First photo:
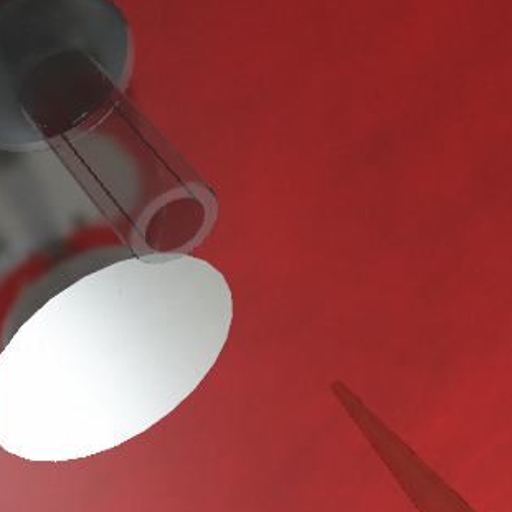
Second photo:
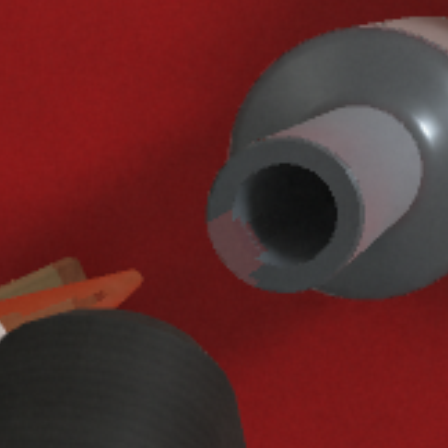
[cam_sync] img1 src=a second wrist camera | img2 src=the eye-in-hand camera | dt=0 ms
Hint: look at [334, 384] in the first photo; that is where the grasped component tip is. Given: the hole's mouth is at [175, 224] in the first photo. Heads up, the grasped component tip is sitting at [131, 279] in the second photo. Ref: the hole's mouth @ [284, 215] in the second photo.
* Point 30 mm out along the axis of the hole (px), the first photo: [281, 352]
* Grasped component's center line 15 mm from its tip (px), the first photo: [405, 465]
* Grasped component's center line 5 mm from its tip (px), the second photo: [111, 290]
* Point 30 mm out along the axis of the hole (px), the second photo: [205, 265]
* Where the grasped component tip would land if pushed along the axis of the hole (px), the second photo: [254, 209]
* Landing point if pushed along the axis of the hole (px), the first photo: [184, 209]
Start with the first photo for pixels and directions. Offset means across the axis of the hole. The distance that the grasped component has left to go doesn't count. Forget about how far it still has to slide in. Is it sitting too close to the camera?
Yes
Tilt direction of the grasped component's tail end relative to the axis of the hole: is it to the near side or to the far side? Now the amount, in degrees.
Far side, 1°
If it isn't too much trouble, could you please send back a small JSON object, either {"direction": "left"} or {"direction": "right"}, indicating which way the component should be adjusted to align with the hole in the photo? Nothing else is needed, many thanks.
{"direction": "left"}
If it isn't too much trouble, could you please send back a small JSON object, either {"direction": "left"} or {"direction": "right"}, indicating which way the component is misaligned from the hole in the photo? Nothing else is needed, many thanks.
{"direction": "right"}
